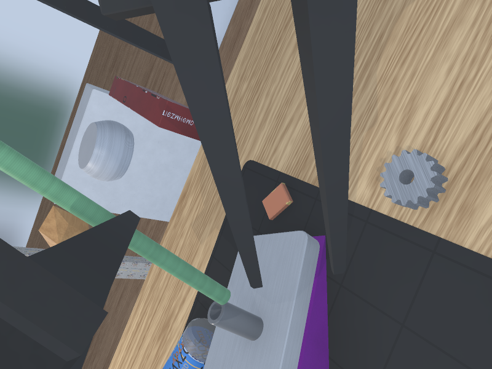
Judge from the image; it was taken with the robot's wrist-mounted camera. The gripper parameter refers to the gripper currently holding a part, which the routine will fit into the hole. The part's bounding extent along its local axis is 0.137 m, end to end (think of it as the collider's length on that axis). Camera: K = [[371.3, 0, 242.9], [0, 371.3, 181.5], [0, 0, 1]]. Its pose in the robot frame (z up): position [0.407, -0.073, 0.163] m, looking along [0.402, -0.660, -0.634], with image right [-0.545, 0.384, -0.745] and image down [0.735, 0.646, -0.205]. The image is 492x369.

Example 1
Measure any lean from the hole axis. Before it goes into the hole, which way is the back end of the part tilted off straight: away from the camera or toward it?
The back end is tilted 3.0° toward the camera.
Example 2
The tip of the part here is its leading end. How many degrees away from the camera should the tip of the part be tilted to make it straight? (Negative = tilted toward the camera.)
-3.0°
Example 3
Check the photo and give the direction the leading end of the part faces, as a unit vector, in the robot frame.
[0.29, 0.26, -0.92]
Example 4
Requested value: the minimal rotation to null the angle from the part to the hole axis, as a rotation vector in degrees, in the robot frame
[-1, 6, 1]
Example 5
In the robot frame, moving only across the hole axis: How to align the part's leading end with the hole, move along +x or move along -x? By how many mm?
+x, 8.9 mm
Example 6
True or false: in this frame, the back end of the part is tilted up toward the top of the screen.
True
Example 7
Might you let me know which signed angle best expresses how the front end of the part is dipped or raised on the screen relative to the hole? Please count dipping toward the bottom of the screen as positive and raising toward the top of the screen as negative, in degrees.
+5.0°
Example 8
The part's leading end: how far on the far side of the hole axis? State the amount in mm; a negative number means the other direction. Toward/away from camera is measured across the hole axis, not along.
-5.0
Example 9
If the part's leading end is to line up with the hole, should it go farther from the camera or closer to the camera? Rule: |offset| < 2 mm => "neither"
farther
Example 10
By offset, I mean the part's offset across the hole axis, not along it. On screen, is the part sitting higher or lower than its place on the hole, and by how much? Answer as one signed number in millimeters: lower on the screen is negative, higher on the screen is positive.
+7.8 mm
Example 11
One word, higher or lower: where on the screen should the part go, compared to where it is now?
lower
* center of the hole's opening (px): (215, 311)
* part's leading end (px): (224, 297)
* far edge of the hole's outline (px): (211, 308)
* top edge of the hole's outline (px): (219, 302)
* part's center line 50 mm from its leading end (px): (146, 247)
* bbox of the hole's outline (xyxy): [209, 302, 221, 320]
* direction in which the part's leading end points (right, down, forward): [0.63, 0.58, 0.53]
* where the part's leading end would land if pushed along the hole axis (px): (227, 298)
